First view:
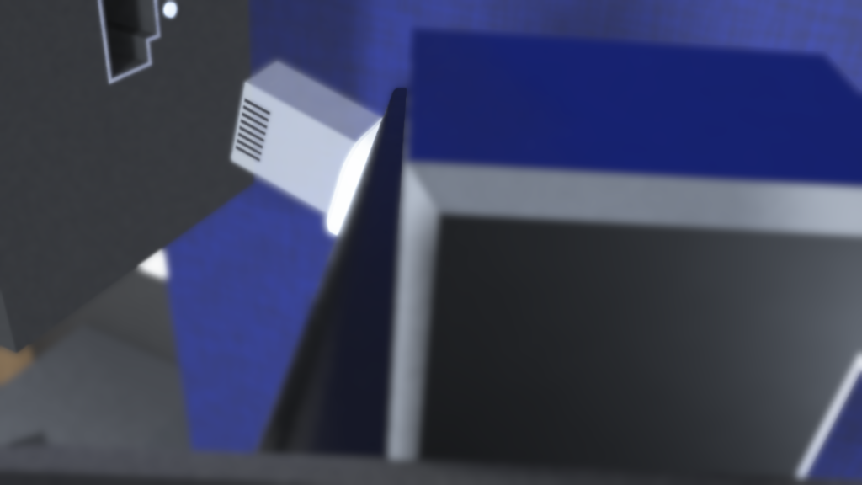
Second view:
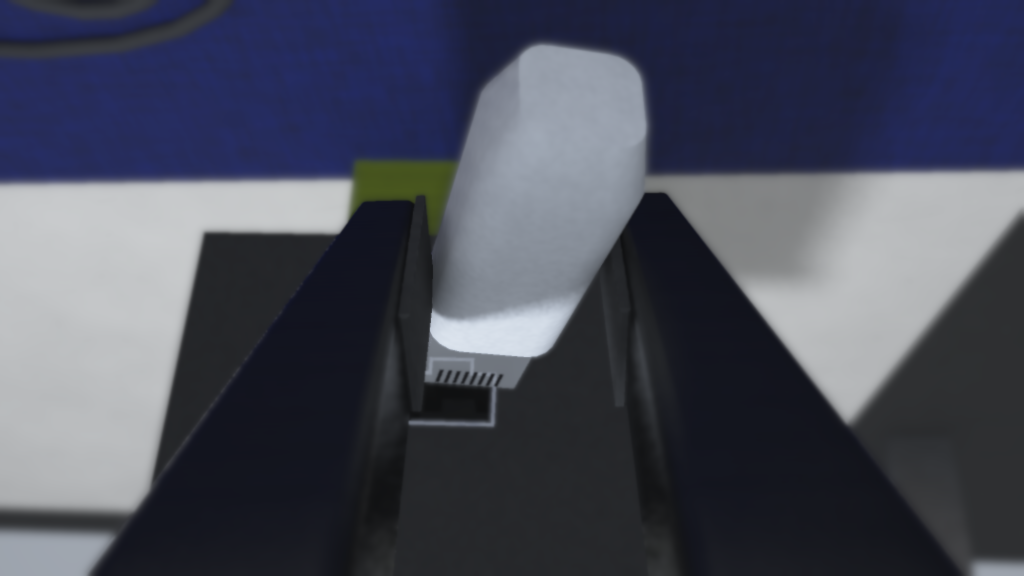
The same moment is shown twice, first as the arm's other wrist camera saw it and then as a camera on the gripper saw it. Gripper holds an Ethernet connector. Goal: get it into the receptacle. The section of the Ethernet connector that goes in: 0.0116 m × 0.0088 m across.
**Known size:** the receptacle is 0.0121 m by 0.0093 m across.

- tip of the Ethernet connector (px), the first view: (252, 110)
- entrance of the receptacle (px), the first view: (125, 26)
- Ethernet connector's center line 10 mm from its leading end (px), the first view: (323, 149)
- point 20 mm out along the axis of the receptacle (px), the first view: (254, 63)
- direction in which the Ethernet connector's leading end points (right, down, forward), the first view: [-0.87, -0.48, 0.13]
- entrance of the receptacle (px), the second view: (449, 398)
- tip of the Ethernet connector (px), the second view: (465, 360)
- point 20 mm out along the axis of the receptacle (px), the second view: (435, 338)
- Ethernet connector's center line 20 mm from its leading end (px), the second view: (501, 278)
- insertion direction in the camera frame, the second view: [0.03, 0.47, 0.88]
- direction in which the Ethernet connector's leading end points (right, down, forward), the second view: [-0.22, 0.48, 0.85]
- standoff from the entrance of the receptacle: 22 mm
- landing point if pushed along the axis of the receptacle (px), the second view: (476, 424)
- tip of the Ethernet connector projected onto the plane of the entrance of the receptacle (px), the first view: (107, 65)
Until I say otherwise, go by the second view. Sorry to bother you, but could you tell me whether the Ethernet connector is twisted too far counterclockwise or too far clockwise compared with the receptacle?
Counterclockwise
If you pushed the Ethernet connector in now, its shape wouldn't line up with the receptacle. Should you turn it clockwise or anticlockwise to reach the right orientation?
Turn it clockwise.
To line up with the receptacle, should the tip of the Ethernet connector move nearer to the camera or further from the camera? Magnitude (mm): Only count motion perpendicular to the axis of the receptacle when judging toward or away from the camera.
5 mm further
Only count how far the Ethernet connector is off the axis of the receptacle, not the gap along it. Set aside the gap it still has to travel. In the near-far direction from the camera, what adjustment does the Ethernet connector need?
Move it farther from the camera.
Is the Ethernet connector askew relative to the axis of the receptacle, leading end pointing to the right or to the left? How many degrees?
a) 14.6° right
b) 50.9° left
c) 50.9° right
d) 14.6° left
d
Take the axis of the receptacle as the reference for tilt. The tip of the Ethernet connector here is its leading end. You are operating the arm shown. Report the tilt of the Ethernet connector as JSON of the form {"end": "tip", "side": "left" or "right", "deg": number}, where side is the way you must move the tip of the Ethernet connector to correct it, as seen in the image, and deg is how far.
{"end": "tip", "side": "right", "deg": 14.6}
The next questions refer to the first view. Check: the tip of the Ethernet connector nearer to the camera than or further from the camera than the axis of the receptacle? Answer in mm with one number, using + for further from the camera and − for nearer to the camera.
-1
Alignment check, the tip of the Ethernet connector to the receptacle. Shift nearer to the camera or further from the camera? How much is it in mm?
1 mm further
